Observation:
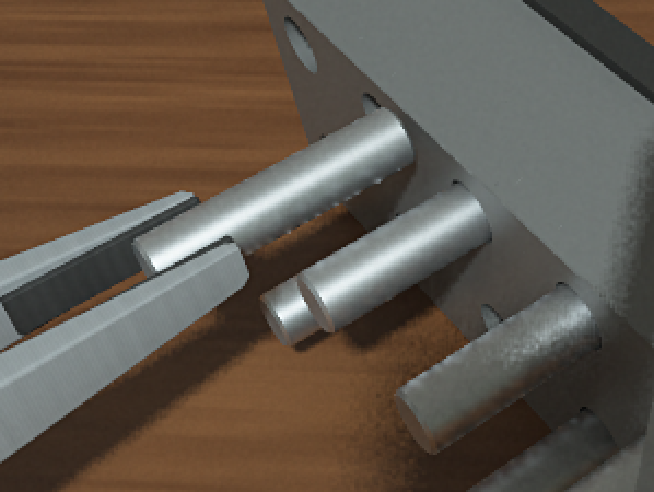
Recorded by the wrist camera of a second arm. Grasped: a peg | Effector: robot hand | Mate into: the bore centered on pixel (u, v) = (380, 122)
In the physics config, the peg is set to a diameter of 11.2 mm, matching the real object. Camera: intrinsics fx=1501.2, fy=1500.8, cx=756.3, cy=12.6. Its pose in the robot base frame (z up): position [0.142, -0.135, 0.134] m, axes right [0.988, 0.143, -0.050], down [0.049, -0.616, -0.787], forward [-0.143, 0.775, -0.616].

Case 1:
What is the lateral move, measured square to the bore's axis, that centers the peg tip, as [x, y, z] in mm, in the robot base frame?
[-9.6, 8.3, -6.8]

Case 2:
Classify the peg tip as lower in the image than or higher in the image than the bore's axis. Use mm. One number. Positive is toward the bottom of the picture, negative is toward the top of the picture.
3.4

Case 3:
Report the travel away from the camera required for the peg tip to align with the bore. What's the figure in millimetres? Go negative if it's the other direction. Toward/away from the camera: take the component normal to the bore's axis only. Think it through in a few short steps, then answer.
Tip at (399, 133), bore at (380, 122)
Gap along the axis ≈ 1.7 mm
Pushed straight in, it lands at (408, 129)
Its miss has a component of 21.4 px nearer to the camera
Scale that way ≈ 1.53 px/mm
Offset = 21.4 / 1.53 = 14.0 mm
Answer: 14.0

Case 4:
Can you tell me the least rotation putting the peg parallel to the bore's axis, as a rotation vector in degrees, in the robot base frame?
[0, 0, -1]

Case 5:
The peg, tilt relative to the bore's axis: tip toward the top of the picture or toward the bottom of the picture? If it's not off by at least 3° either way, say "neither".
neither

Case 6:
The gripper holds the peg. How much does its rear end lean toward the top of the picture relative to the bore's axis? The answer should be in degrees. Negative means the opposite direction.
0
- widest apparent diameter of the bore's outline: 67 px
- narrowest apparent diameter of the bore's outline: 18 px
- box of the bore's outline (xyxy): [362, 92, 398, 152]
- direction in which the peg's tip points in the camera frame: [0.75, -0.44, 0.50]
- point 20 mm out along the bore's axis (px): (280, 175)
